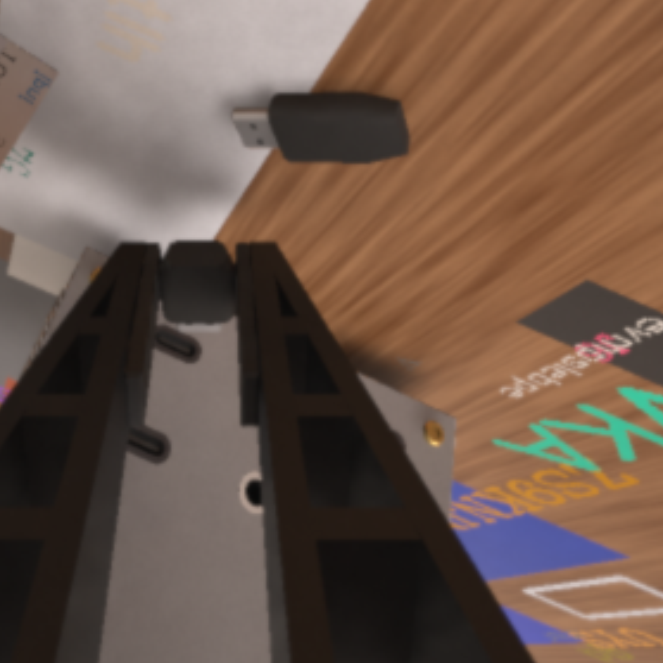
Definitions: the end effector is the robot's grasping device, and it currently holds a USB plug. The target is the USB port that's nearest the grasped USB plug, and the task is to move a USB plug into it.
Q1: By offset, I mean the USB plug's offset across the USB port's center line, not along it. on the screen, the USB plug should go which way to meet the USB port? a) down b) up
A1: b
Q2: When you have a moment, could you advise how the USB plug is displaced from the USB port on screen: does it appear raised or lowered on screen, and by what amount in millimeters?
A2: Lowered, 1.7 mm
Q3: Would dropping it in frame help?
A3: No
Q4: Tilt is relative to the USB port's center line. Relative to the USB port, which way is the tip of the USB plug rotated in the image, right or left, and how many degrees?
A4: Right, 19 degrees
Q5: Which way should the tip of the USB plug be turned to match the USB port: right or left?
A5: Left
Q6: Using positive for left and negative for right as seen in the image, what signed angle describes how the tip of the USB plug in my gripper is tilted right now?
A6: -19°
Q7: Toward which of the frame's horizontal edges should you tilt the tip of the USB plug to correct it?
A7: Toward the top edge
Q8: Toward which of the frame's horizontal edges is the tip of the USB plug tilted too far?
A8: Toward the bottom edge
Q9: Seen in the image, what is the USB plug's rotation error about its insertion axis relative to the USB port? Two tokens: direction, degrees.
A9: anticlockwise 17
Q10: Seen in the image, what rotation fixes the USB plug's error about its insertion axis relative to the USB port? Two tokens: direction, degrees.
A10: clockwise 17
